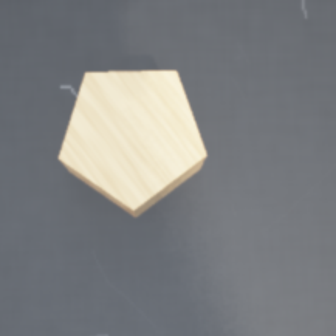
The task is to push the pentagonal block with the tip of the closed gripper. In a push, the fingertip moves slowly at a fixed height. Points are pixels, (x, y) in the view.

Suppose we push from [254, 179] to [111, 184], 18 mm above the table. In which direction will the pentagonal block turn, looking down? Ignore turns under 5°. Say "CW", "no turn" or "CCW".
CW
